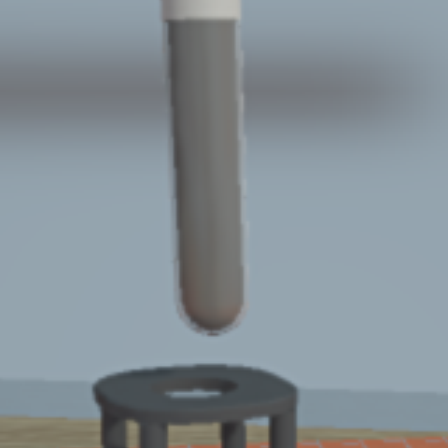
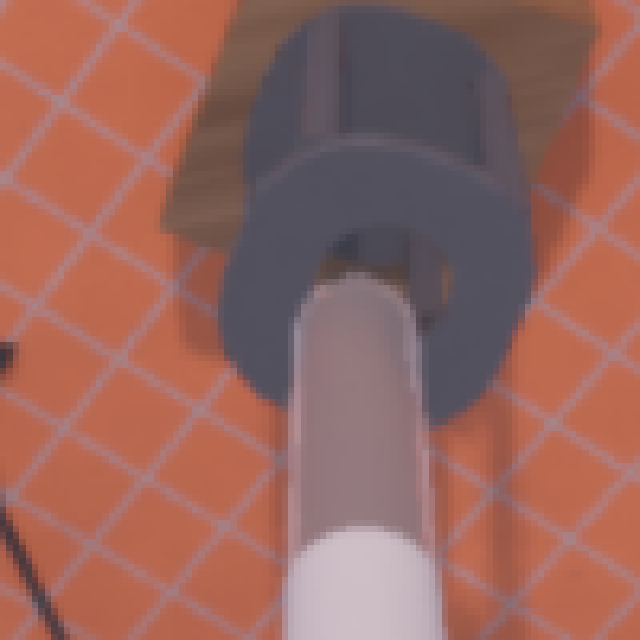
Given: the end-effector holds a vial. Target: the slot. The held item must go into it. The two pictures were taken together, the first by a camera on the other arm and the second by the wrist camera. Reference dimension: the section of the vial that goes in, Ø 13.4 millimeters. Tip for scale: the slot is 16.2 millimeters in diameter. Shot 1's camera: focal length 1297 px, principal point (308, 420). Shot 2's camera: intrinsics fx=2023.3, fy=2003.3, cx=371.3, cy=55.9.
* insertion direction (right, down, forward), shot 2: [0.00, -0.34, 0.94]
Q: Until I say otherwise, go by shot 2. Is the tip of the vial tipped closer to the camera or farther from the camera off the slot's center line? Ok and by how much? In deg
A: 0 degrees
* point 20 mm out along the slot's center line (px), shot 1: (191, 276)
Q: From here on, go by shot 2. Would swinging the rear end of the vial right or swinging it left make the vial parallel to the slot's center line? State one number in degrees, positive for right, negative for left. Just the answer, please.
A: -1
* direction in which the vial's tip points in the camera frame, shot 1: [0.02, 0.97, 0.25]
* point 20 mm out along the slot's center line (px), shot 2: (385, 369)
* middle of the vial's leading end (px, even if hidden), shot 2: (355, 309)
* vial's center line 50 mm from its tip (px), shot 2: (362, 567)
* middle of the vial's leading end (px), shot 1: (213, 334)
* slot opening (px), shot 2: (384, 287)
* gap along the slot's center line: 9 mm
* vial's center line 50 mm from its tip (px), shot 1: (202, 45)
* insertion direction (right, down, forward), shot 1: [0.00, 0.97, 0.24]
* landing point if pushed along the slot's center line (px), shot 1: (214, 385)
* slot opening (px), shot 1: (193, 386)
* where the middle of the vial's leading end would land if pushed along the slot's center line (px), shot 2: (355, 272)
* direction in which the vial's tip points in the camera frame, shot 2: [-0.02, -0.34, 0.94]
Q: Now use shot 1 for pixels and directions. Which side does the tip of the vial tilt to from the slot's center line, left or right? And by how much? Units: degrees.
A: right, 1 degree
